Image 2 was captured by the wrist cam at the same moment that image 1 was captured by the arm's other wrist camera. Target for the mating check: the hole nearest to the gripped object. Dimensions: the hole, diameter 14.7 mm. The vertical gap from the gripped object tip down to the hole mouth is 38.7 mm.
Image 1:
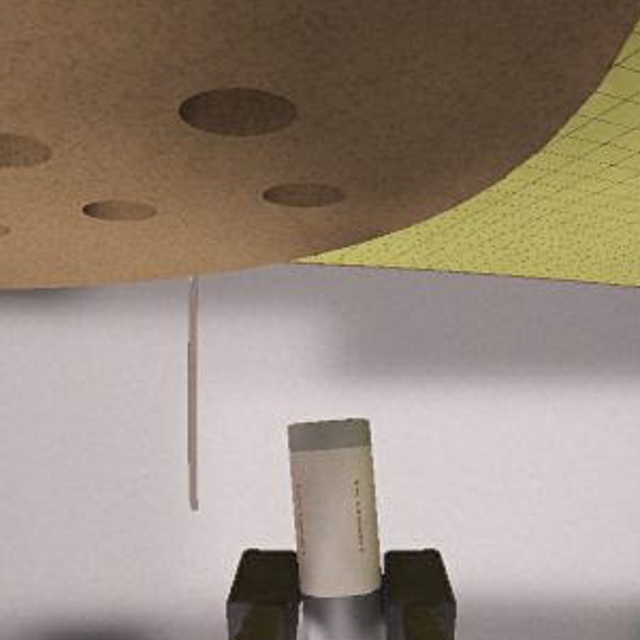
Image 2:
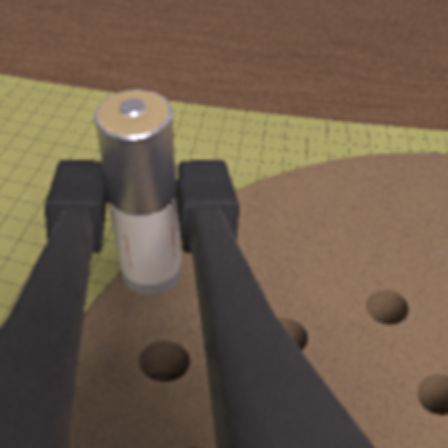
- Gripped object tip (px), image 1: [328, 420]
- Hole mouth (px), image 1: [304, 196]
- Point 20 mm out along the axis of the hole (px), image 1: [303, 310]
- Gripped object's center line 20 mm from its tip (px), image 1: [337, 536]
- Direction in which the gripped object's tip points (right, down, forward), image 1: [-0.08, -0.99, 0.11]
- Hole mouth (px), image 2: [164, 360]
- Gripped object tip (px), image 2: [151, 272]
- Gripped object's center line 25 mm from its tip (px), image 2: [143, 203]
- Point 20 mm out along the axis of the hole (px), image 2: [166, 323]
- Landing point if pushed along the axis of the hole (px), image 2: [149, 352]
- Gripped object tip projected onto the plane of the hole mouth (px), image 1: [328, 200]
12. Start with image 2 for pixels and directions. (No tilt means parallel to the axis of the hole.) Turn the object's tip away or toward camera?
toward
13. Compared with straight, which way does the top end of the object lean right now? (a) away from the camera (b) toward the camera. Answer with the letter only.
b
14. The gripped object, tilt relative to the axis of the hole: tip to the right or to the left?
Right
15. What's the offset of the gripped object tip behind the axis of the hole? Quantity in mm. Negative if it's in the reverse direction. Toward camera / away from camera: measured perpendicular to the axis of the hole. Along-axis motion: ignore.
2.7
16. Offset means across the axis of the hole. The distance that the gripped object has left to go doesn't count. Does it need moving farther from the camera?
No.
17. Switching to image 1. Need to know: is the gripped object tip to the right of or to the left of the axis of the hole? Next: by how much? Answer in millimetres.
4.2 mm right
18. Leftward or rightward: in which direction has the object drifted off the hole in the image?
Rightward
